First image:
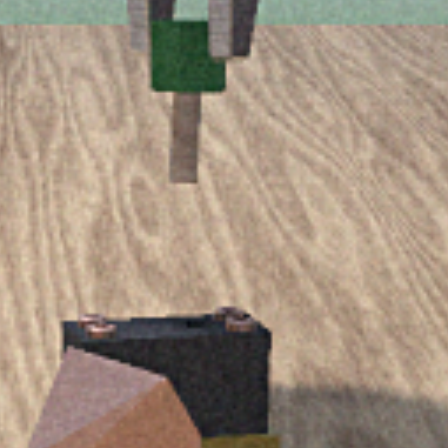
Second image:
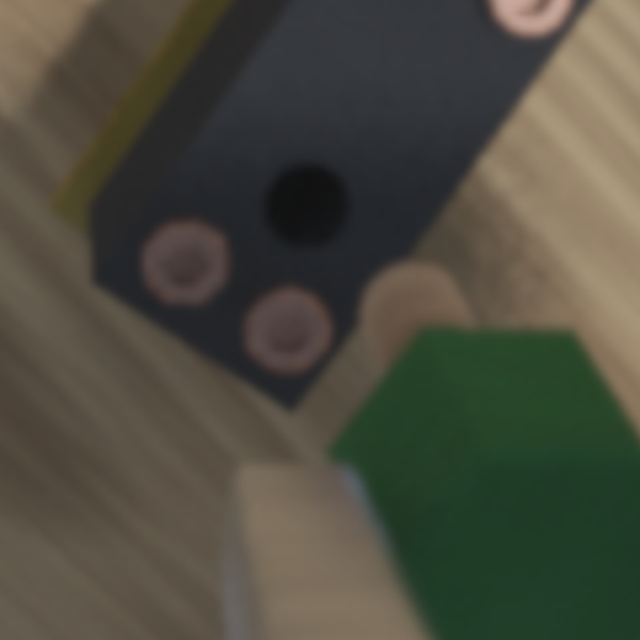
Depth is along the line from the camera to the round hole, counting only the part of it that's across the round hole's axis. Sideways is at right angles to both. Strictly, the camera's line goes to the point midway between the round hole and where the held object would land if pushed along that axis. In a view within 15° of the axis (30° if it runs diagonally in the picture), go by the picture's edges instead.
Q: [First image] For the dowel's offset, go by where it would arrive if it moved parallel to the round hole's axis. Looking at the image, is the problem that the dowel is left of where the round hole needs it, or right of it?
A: It's left of it.

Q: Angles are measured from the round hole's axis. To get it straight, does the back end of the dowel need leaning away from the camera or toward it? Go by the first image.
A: Toward the camera

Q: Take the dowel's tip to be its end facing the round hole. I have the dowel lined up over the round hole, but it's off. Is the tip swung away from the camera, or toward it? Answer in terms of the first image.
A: Toward the camera.

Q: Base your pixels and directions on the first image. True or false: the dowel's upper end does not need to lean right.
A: true

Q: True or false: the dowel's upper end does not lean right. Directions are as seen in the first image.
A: false
